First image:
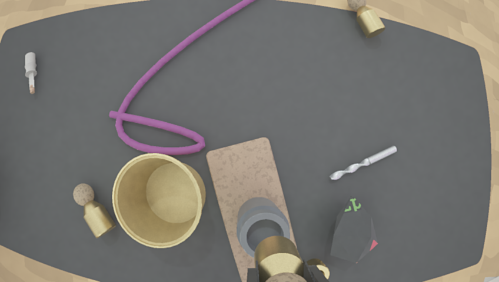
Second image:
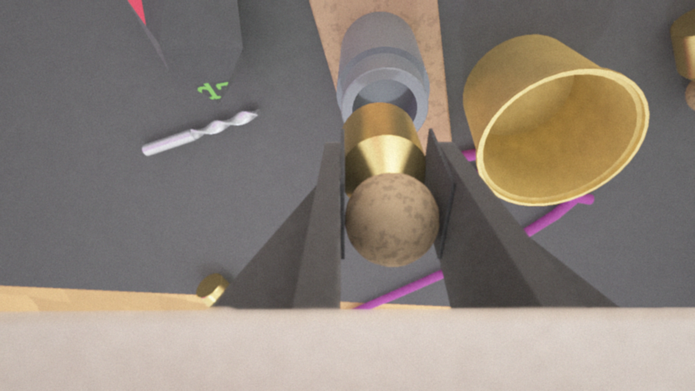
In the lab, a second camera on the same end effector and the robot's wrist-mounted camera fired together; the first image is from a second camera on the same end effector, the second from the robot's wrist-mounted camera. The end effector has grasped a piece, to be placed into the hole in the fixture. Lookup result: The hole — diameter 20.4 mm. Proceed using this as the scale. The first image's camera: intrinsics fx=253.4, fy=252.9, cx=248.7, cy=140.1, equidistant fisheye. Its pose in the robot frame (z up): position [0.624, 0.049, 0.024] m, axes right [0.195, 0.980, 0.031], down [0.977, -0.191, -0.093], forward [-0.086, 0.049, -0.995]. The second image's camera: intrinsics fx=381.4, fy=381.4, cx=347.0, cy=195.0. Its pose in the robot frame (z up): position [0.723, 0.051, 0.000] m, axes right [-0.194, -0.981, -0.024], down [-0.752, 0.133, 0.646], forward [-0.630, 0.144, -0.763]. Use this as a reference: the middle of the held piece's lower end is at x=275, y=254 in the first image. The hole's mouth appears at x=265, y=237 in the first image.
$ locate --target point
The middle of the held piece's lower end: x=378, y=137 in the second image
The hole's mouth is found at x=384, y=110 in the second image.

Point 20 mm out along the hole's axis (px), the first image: x=269, y=249
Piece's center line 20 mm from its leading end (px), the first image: x=280, y=276
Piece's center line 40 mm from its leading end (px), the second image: x=394, y=236
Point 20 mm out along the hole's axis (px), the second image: x=388, y=145
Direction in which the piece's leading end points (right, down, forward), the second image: [-0.01, -0.57, 0.82]
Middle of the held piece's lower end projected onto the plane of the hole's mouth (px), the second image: x=375, y=102
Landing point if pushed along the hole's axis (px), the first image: x=270, y=241
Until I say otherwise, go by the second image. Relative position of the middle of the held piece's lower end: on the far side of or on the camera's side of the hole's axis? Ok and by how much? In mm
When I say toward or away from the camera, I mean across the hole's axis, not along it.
Camera's side, 3.2 mm
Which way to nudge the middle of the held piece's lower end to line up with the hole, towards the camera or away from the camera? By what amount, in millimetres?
Away, 3.2 mm
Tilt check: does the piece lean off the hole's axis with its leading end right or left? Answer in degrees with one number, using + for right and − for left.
-2.5
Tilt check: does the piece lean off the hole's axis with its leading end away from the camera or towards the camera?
Away
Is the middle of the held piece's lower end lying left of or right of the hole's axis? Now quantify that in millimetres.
Left, 2.6 mm
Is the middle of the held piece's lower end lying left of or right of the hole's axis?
Left
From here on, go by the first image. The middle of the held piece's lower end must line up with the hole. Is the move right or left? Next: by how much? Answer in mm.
Left, 1.9 mm
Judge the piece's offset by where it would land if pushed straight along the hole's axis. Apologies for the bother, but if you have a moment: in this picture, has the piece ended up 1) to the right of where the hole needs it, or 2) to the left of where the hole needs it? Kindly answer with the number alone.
1
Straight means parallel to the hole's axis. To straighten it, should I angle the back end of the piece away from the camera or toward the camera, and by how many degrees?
Toward the camera, 4.5 degrees
